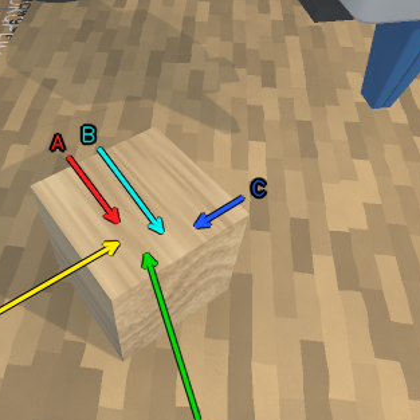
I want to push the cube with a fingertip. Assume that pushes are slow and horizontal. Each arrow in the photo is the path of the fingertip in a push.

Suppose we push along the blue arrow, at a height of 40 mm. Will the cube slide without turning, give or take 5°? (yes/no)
no
